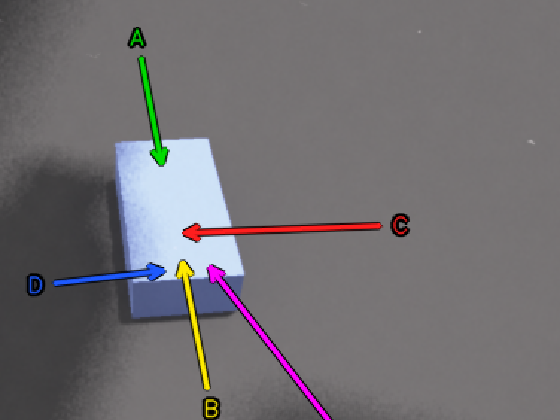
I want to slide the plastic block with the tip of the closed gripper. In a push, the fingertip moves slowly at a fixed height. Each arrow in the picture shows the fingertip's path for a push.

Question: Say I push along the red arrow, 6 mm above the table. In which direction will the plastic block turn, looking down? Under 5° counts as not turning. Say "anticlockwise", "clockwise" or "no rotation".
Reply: clockwise
